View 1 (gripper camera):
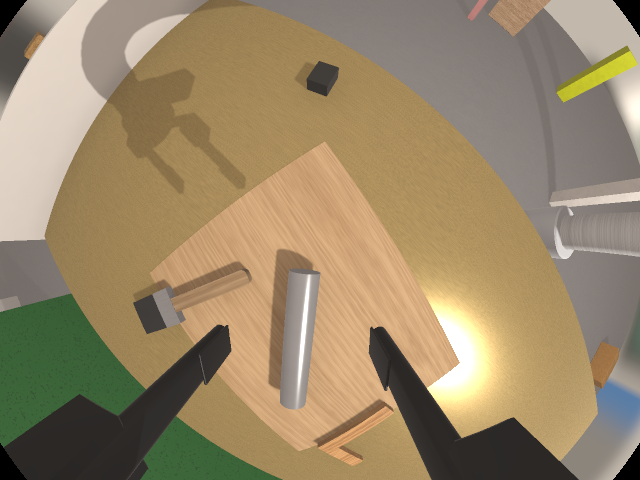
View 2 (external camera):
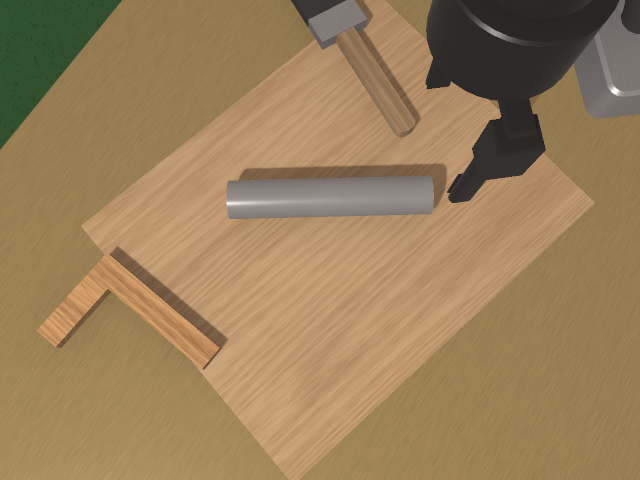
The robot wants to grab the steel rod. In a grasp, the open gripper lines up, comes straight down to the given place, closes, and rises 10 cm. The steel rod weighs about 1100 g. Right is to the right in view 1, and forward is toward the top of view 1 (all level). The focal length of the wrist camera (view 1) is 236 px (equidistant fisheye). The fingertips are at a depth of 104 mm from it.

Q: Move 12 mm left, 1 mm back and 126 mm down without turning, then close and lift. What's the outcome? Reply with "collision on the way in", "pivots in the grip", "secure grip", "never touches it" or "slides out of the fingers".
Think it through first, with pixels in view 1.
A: Open fingertips: (263, 285) and (331, 285)
Their height above the table: 24 mm
Way in: clear.
The fingers overlap it by 8 mm from their tips.
They meet a corner or a slope.
That's too steep for friction to hold.
Answer: slides out of the fingers
